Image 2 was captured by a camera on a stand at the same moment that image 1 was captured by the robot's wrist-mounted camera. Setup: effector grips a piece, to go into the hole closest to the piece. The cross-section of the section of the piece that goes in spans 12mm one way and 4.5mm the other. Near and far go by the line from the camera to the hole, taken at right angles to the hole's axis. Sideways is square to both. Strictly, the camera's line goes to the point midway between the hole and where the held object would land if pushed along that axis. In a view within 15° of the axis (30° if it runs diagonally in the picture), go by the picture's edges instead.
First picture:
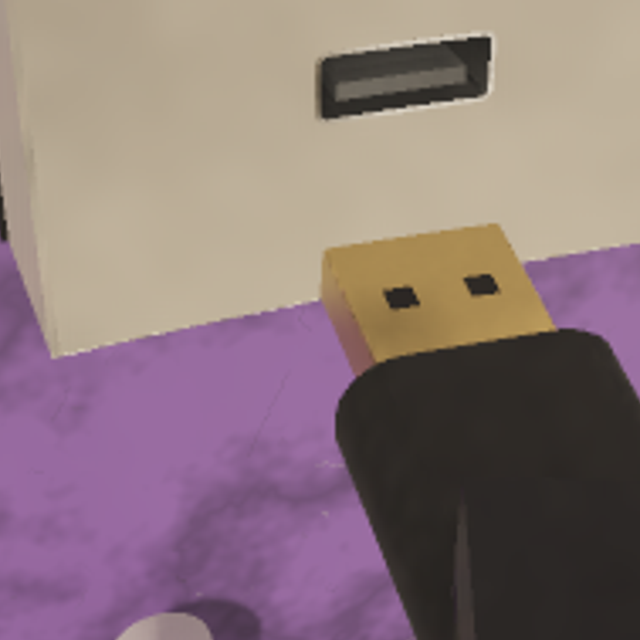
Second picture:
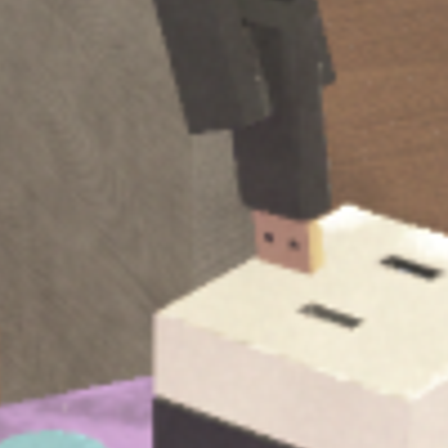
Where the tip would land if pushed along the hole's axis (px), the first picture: [345, 169]
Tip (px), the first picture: [408, 257]
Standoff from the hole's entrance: 11.9 mm
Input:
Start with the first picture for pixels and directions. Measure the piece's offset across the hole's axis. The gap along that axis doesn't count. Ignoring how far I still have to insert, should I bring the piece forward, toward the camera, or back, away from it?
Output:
I should bring it forward.
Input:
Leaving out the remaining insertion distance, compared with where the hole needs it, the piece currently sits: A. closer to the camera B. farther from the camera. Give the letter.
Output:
B
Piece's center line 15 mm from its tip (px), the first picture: [489, 423]
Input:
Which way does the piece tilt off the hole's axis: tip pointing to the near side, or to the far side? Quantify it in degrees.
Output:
Near side, 6 degrees
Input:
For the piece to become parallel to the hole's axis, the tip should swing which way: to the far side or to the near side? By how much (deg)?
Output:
Far side, 6 degrees
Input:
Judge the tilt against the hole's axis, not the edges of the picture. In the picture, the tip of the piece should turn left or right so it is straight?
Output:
left
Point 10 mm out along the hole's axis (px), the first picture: [464, 144]
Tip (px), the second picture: [291, 263]
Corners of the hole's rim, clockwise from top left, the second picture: [295, 311], [310, 302], [366, 321], [350, 330]
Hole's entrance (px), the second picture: [330, 316]
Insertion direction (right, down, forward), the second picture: [-0.01, 0.83, 0.56]
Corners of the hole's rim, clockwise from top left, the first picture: [320, 57], [491, 34], [487, 95], [320, 120]
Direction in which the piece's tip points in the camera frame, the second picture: [0.12, 0.76, 0.64]
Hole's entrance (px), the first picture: [406, 76]
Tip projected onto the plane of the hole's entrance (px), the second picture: [289, 322]
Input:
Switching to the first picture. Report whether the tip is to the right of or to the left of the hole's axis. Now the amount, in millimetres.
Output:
Left, 7.4 mm
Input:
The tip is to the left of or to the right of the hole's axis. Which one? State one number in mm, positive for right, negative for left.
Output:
-7.4
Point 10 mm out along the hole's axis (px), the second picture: [332, 266]
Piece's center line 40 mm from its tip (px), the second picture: [270, 60]
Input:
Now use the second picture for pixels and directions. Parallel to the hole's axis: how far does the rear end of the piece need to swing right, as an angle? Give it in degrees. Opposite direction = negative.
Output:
7
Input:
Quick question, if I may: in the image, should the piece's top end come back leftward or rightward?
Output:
It should come back 7° rightward.
